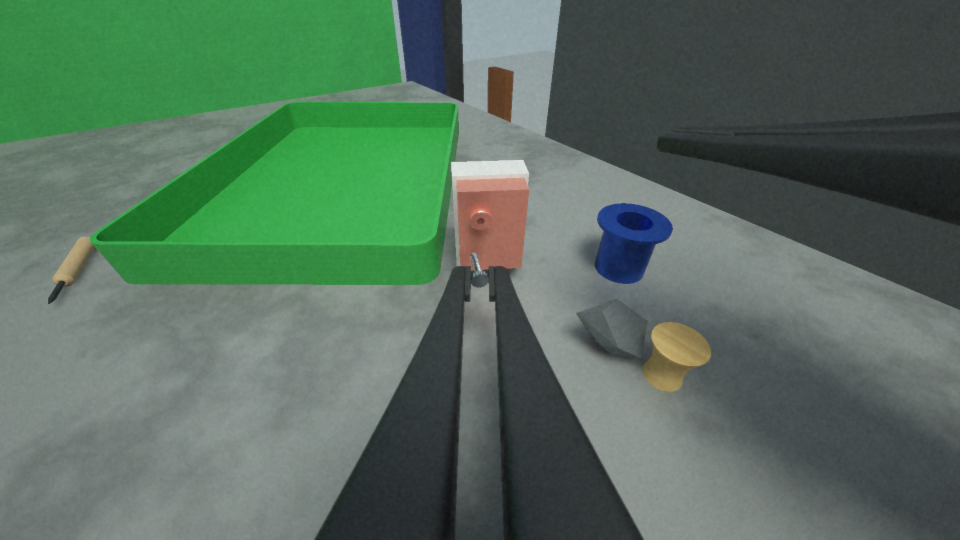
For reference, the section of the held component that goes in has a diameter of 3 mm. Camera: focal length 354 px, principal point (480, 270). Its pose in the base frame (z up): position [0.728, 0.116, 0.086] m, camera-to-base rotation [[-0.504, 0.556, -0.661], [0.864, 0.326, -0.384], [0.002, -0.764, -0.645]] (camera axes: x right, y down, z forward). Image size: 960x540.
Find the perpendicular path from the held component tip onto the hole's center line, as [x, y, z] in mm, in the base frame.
[-3.0, 4.3, 0.4]
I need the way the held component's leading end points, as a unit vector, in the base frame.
[-0.77, -0.64, 0.00]
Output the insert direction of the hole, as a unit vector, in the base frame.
[-0.82, -0.57, 0.00]
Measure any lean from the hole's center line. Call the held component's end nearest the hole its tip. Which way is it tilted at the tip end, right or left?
left
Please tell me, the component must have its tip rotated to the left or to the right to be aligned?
To the right.
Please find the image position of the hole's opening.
(480, 221)
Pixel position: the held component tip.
(473, 255)
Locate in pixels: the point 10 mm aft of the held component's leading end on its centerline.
(477, 270)
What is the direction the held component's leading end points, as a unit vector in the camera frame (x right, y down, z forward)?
[-0.17, -0.64, 0.75]
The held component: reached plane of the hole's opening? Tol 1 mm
no
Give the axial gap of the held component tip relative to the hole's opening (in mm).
25.4
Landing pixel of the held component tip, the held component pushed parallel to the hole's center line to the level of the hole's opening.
(469, 222)
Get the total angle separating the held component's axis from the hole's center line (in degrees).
5
